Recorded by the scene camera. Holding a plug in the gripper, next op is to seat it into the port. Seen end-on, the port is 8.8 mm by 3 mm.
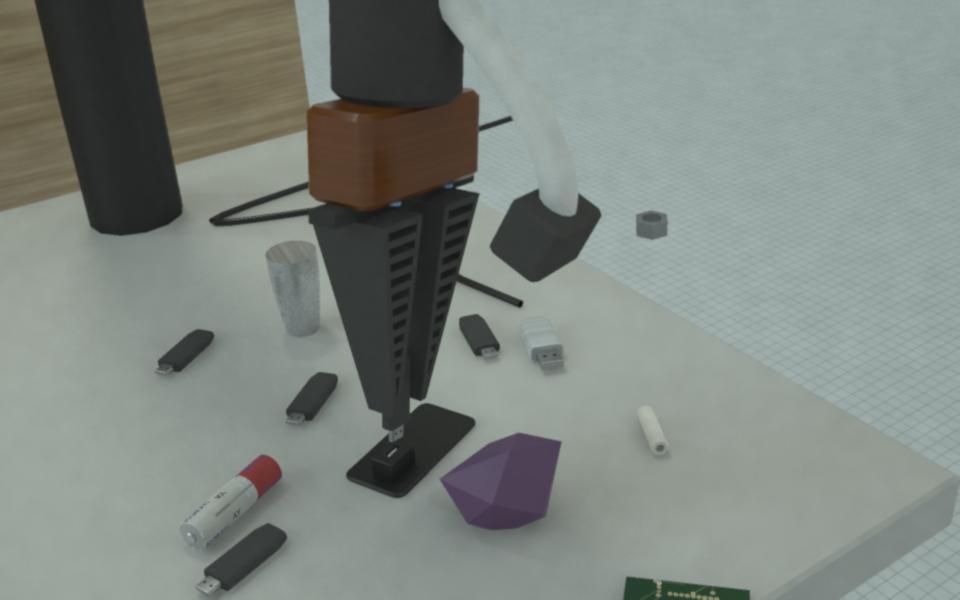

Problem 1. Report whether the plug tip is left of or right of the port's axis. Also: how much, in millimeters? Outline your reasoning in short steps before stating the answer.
Tip at (396, 438), port at (392, 450)
Gap along the axis ≈ 14.9 mm
Pushed straight in, it lands at (399, 465)
Its miss has a component of 5.1 px right
Scale that way ≈ 2.28 px/mm
Offset = 5.1 / 2.28 = 2.2 mm
=> right, 2.2 mm
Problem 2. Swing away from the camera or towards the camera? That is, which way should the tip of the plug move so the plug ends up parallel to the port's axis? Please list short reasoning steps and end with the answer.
If it were straight, the plug would be seen about 53° from end-on
It's seen about 62° from end-on
Its rear end leans 62 - 53 = 9° away from the camera, so its tip points towards the camera
=> away
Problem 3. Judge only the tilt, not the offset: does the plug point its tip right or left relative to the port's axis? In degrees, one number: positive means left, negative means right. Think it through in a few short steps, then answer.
Tip at (396, 438)
10 mm back along its center line: (396, 417)
If it were straight, that would be at (393, 419)
The difference has a component of 2.4 px right
At about 2.36 px/mm, that's 2.4 / 2.36 = 1.0 mm
Its rear end leans asin(1.0 / 10) = 6° that way, so its tip points left
=> 6
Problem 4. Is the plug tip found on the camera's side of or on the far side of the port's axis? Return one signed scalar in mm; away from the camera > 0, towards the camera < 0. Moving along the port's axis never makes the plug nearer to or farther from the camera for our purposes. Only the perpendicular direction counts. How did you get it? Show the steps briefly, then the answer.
Tip at (396, 438), port at (392, 450)
Gap along the axis ≈ 14.9 mm
Pushed straight in, it lands at (399, 465)
Its miss has a component of 15.6 px towards the camera
Scale that way ≈ 1.41 px/mm
Offset = 15.6 / 1.41 = 11.1 mm
=> -11.1
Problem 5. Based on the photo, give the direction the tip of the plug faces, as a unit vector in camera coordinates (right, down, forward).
[-0.03, 0.93, 0.36]
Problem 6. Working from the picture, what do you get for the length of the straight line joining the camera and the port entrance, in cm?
47.9 cm
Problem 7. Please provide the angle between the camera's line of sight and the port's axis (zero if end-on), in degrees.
52°
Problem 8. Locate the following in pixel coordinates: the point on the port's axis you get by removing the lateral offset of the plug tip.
(389, 423)
